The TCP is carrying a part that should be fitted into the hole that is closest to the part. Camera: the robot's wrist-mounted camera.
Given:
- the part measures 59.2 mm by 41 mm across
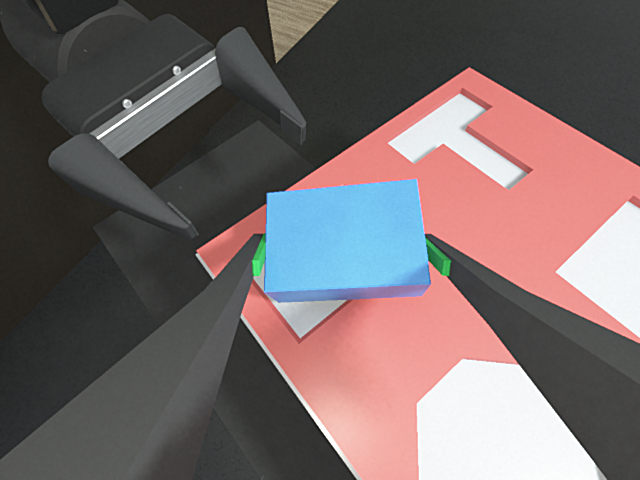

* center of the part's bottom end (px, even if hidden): (345, 253)
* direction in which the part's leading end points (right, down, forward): [0.17, 0.33, 0.93]
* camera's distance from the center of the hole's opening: 15.7 cm
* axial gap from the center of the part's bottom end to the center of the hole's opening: 6.1 mm
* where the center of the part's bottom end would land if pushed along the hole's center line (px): (345, 259)
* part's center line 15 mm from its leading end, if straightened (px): (347, 236)
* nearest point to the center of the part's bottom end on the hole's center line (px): (323, 248)
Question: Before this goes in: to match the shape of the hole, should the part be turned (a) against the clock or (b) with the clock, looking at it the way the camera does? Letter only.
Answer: a
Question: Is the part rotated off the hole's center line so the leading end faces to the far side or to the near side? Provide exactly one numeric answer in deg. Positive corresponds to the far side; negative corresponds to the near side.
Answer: 8
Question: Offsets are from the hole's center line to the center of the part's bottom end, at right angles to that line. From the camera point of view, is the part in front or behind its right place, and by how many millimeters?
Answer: In front, 2.1 mm
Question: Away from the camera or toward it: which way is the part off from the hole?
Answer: toward
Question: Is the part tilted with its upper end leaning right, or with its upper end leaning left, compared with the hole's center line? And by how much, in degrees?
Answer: left, 6 degrees
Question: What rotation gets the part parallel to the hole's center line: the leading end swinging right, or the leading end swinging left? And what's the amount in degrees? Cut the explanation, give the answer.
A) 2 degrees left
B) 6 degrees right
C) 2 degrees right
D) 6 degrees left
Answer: D
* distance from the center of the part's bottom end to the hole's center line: 9.8 mm
